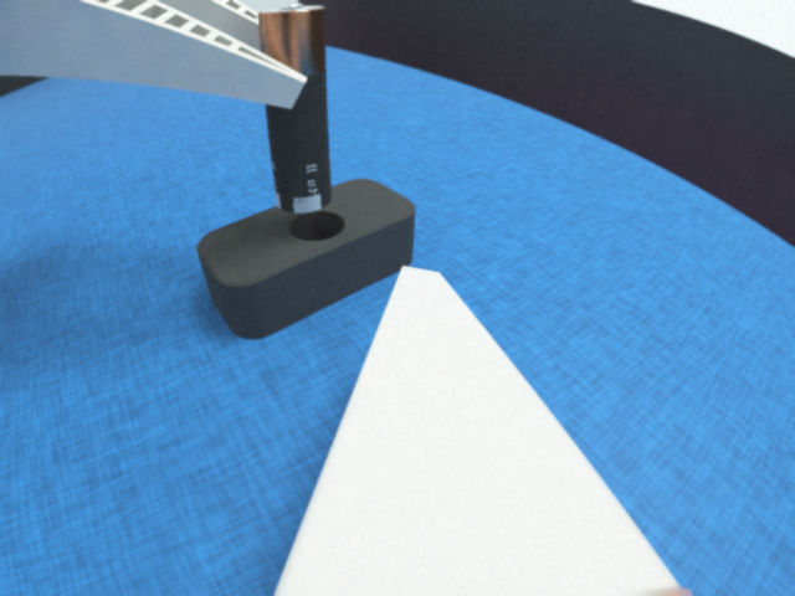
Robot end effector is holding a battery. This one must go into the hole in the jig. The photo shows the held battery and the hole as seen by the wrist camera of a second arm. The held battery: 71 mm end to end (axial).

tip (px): (304, 199)
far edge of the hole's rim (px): (315, 211)
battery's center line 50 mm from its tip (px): (294, 67)
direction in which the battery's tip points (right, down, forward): [-0.03, 0.75, 0.66]
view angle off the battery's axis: 62 degrees
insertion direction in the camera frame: [-0.03, 0.75, 0.66]
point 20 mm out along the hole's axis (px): (312, 178)
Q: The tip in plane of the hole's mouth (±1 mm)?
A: no
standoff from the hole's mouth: 11.1 mm
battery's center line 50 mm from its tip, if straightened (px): (294, 67)
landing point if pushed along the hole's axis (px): (306, 225)
